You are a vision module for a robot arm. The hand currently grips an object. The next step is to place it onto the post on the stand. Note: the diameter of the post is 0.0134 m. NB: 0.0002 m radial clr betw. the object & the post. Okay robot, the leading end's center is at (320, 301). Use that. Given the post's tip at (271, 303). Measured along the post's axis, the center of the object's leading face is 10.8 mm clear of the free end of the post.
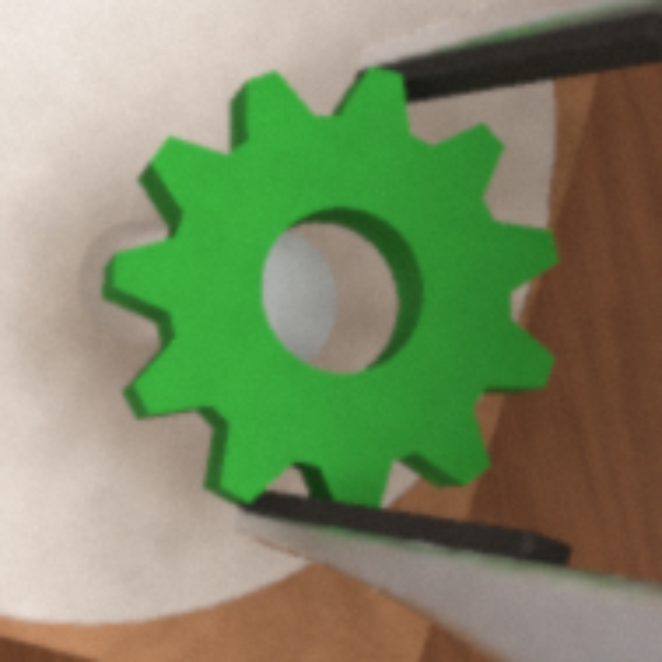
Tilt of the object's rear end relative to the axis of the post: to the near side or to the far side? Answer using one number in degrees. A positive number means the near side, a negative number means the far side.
+14.4
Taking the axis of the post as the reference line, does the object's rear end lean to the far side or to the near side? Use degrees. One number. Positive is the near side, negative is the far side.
+14.4
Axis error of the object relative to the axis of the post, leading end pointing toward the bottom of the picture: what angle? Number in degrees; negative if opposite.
+8.4
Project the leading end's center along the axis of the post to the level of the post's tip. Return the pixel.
(269, 294)
